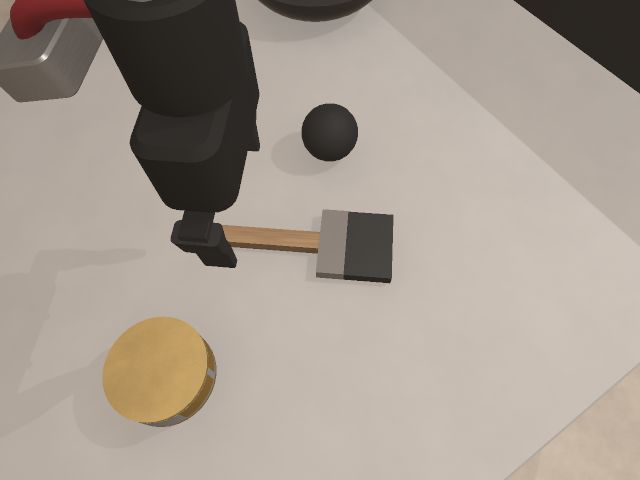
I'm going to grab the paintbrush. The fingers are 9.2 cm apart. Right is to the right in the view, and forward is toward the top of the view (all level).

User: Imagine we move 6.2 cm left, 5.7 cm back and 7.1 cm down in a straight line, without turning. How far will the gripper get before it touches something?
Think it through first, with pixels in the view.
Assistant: Path of the gripper's tip: (234, 200) to (168, 306)
Height above the table: 12.6 cm to 5.4 cm
Nothing is in the way.
Answer: All the way
